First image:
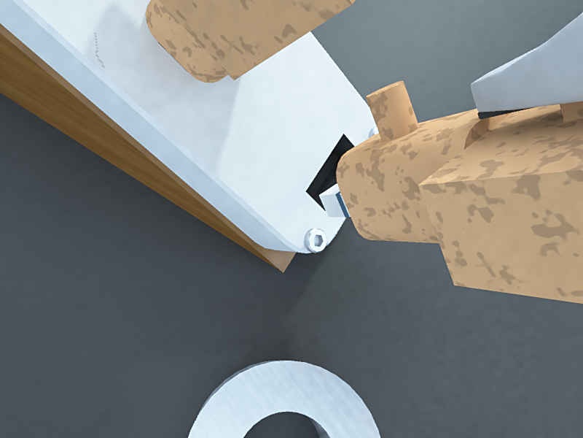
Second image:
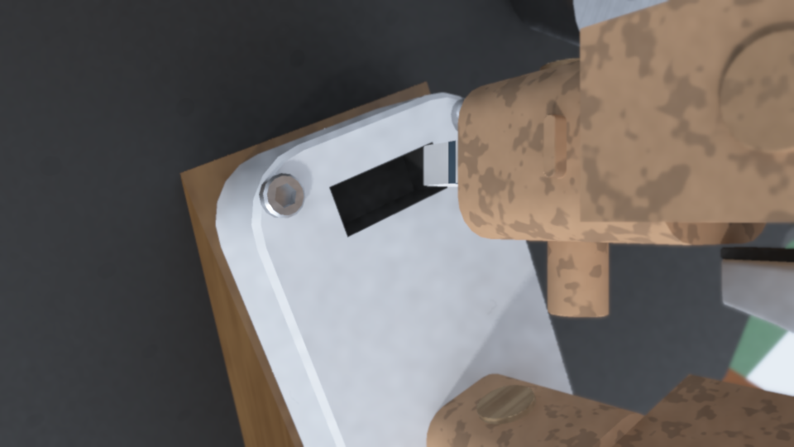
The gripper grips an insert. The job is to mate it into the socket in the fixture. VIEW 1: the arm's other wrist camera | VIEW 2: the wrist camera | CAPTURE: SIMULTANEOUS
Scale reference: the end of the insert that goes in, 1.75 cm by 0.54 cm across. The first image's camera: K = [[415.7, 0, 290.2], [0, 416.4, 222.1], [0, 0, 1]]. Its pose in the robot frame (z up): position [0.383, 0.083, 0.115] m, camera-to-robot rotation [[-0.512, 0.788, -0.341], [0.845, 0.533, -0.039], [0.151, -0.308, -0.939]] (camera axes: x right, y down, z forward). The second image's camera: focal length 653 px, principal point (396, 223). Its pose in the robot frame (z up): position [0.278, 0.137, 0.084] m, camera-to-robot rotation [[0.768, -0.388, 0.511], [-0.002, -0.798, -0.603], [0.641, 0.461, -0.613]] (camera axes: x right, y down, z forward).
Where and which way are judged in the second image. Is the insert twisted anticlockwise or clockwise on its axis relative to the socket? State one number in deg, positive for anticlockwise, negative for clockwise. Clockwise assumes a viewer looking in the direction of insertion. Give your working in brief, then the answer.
Across its leading end, its midline runs from (470, 151) to (470, 186)
Matched to the socket, that would run from (465, 152) to (475, 185)
So it's rolled about 23° clockwise
Answer: -23
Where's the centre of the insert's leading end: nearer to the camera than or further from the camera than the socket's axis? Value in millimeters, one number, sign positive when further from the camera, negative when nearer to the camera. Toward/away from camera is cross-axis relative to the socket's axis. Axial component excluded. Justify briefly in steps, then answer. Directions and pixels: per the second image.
The second image: leading end at (470, 169), socket at (391, 187)
The first image: leading end at (348, 188), socket at (334, 171)
Let g be the gap along the axis, d the offset away from the second image's camera, and s the offset downward in the second image
s ≈ -1.6 mm
In the second image it looks 11.5 mm out along the axis: 0.55 g + 0.84 d + 0.01 s = 11.5
In the first image it looks 2.6 mm out along the axis: 0.64 g - 0.69 d - 0.32 s = 2.6
Solving: g = 10.6 mm, d = 6.8 mm
Answer: 6.8
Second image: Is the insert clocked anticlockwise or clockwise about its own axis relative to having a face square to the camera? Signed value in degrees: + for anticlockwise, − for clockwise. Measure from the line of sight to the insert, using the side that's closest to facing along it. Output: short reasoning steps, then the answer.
Across its leading end, its midline runs from (470, 151) to (470, 186)
Square to the camera, that would run from (468, 151) to (472, 186)
So it's rolled about 7° clockwise
Answer: -7
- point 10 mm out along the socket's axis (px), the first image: (361, 167)
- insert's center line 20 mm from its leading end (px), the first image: (418, 181)
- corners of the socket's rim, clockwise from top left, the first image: (343, 133), (361, 153), (325, 211), (305, 191)
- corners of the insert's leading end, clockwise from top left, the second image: (423, 147), (513, 154), (513, 188), (423, 184)
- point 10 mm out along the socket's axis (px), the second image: (431, 184)
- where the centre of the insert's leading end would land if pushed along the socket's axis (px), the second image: (427, 173)
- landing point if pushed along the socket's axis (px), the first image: (320, 191)
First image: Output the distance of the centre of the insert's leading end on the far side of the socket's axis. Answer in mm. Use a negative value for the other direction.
-5.4
